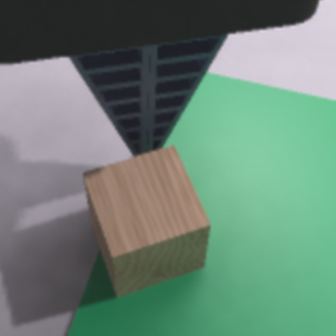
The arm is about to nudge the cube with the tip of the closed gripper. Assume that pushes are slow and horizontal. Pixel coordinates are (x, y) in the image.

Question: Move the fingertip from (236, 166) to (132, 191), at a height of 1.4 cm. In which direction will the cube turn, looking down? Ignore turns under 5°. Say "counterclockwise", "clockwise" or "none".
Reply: counterclockwise
